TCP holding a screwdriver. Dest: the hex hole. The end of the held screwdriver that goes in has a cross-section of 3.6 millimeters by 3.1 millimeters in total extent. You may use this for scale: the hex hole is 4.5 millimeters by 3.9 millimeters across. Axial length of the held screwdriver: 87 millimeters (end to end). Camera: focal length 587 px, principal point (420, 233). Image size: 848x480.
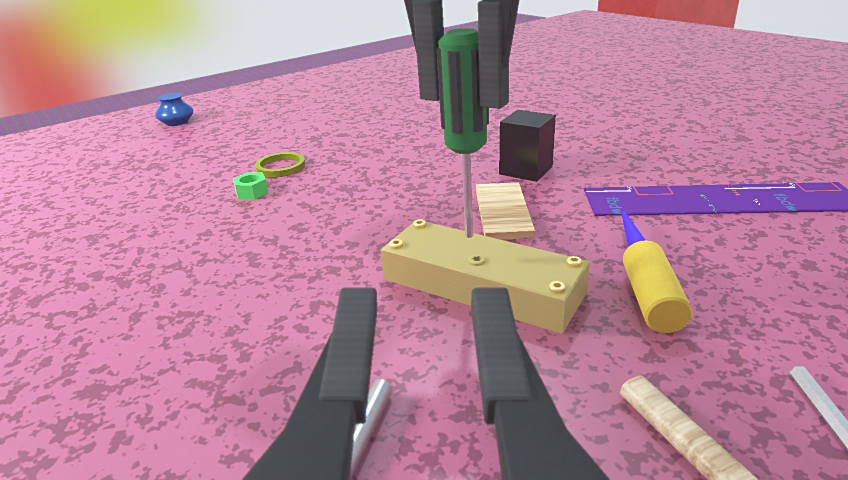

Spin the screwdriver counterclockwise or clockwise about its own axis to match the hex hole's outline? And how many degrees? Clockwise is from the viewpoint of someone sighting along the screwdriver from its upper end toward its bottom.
Can't tell exactly from this view: somewhere between 39.0 degrees clockwise and 15.0 degrees counterclockwise. I'd look again from closer, or from another side.

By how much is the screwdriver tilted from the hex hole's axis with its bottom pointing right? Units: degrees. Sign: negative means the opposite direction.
1.2

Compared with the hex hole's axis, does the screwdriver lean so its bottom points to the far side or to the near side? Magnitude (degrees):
far side, 0.9 degrees

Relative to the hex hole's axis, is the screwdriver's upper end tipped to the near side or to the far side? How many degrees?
near side, 0.9 degrees

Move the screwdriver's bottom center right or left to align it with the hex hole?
right

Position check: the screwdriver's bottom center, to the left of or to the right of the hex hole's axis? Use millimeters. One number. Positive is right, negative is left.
-3.4

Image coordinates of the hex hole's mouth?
(477, 258)

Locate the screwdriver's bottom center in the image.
(469, 236)

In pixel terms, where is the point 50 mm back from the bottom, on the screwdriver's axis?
(465, 128)

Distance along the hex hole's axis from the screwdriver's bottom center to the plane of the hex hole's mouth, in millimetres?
11.7 mm

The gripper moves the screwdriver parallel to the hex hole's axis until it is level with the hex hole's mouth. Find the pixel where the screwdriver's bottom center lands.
(469, 258)

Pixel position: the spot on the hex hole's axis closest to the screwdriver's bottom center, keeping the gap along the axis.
(476, 236)
